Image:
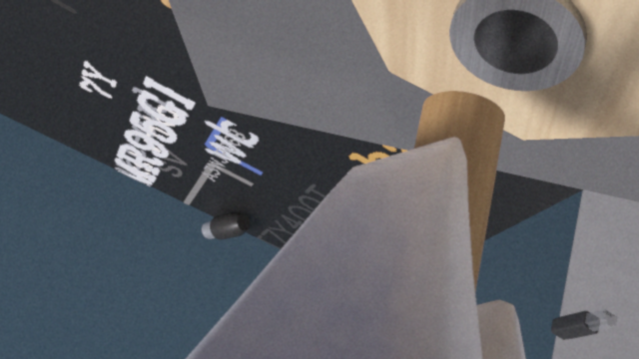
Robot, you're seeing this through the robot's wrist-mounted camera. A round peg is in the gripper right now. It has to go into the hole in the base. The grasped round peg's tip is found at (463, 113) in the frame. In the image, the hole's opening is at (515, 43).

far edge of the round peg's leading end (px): (459, 132)
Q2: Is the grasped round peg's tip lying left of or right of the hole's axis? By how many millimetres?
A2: left, 4.2 mm
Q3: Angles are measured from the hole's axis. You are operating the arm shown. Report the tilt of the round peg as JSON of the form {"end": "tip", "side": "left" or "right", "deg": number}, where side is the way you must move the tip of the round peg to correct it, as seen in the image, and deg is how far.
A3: {"end": "tip", "side": "right", "deg": 4}
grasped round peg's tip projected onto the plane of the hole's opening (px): (481, 52)
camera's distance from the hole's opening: 10.3 cm
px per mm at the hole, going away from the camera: 5.4
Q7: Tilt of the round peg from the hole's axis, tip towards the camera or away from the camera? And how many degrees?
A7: towards, 10°
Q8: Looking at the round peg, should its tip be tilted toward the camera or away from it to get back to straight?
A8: away
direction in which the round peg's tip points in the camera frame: [0.19, -0.94, 0.27]
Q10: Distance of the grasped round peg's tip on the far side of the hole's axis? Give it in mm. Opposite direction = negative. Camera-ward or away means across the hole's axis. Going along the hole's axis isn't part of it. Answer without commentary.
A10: 3.3
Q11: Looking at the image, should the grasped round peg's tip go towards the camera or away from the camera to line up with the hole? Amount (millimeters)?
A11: towards, 3.3 mm
